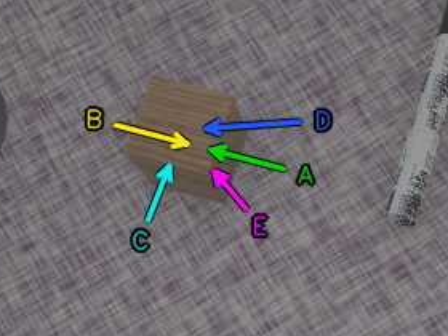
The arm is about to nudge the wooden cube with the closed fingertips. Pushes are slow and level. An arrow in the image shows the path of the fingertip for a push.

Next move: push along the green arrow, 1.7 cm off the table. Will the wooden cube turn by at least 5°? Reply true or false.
false
